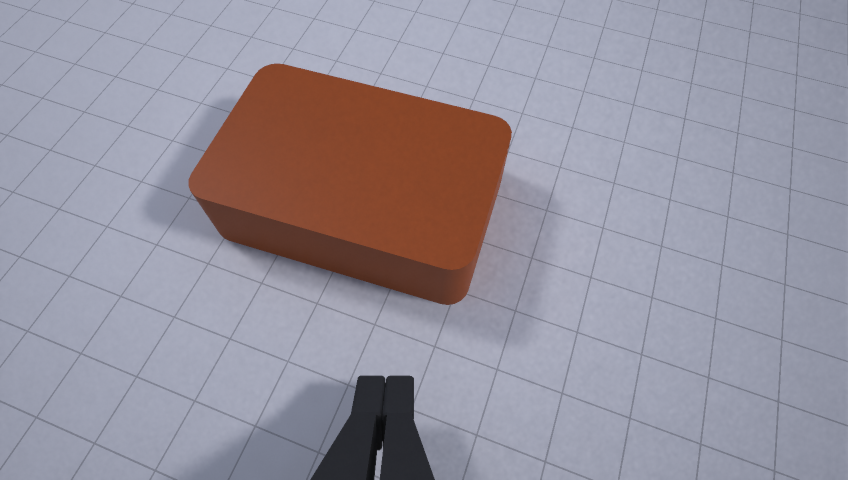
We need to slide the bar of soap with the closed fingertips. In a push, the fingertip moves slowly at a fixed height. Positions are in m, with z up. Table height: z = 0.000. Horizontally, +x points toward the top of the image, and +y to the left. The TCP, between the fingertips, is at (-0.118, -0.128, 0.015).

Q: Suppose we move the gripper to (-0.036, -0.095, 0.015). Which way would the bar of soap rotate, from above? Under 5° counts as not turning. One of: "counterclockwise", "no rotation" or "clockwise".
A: clockwise
